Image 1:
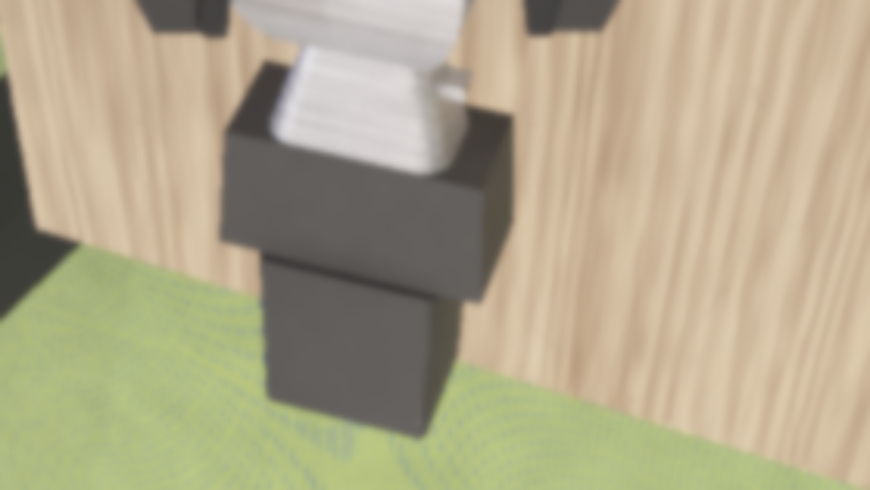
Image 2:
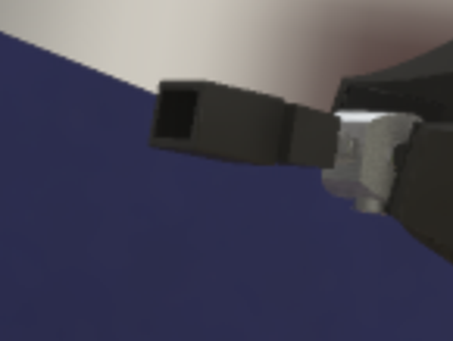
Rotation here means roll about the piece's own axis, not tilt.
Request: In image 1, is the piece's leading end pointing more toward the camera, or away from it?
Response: Away
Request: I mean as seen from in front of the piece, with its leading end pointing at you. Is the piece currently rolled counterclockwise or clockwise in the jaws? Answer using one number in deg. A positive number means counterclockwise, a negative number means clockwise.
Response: 18.3
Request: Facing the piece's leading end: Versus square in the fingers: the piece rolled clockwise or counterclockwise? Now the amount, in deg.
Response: Counterclockwise, 18.3°
